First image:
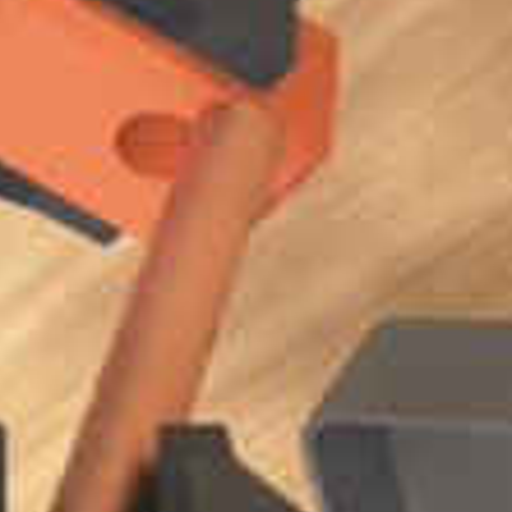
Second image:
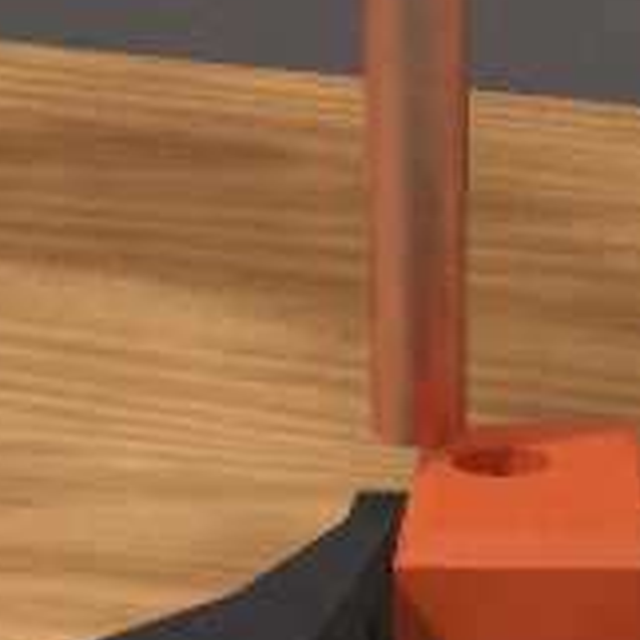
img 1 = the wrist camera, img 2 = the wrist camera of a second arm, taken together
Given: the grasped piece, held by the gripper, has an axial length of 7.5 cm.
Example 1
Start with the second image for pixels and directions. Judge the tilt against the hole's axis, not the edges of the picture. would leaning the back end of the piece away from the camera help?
yes
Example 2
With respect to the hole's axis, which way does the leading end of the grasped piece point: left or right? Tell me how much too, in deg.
left, 0.9 degrees
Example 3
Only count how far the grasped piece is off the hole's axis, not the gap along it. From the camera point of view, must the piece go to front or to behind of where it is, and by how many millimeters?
To front, 5 mm
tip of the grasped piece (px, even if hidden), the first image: (236, 132)
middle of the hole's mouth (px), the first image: (158, 146)
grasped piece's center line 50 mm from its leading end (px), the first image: (119, 467)
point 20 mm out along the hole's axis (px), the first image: (139, 277)
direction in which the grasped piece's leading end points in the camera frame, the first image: [0.27, -0.73, 0.64]
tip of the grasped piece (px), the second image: (419, 430)
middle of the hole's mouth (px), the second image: (502, 461)
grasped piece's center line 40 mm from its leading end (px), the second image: (416, 9)
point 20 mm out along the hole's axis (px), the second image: (501, 253)
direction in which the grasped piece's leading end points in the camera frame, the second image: [-0.03, 0.88, 0.48]
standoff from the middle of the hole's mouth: 2 mm
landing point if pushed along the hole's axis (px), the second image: (419, 449)
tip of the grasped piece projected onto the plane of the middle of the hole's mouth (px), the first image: (237, 120)
